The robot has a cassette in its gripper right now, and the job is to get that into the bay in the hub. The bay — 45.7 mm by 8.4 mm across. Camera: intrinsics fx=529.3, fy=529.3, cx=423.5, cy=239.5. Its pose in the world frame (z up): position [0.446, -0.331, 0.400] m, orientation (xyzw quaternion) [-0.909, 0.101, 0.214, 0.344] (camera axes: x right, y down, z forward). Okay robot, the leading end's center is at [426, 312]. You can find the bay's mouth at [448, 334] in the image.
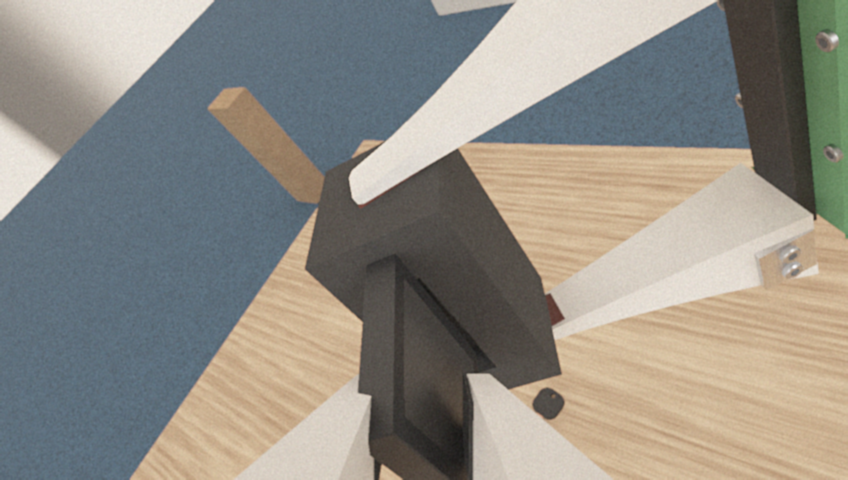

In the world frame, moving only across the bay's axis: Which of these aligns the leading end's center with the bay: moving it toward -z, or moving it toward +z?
-z

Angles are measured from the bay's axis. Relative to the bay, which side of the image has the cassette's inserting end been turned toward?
Left

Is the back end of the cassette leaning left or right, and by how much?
Right, 2°

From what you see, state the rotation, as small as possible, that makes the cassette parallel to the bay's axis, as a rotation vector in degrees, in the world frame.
[1, 0, -2]

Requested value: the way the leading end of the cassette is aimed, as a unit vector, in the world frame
[-0.04, 0.99, -0.09]

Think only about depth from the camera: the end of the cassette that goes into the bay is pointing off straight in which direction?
Away from the camera

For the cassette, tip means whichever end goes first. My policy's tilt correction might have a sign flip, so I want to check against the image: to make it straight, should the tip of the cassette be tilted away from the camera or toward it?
The tip should be tilted toward the camera.

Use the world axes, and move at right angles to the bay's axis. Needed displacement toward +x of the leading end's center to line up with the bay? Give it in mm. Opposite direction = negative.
+0.5

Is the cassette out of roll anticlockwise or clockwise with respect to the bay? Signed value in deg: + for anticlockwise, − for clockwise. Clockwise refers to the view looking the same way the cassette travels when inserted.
-2

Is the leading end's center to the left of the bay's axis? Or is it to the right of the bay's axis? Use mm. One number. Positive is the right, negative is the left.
-5.6

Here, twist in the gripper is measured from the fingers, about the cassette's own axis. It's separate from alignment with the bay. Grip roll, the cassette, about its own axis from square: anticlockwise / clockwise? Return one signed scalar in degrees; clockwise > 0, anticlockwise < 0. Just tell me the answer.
-28

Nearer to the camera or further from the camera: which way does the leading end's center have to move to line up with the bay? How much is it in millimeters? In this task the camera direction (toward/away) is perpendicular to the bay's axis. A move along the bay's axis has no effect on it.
further, 10.6 mm

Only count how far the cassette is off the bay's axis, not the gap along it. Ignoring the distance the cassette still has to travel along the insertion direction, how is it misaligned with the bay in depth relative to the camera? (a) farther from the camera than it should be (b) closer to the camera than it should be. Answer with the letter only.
b
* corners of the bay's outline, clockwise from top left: [389, 292], [418, 281], [497, 369], [471, 377]
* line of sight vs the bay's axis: 54 deg
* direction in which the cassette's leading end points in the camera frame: [-0.03, -0.67, 0.74]

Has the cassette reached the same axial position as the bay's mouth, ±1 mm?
yes
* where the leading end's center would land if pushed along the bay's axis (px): [426, 310]
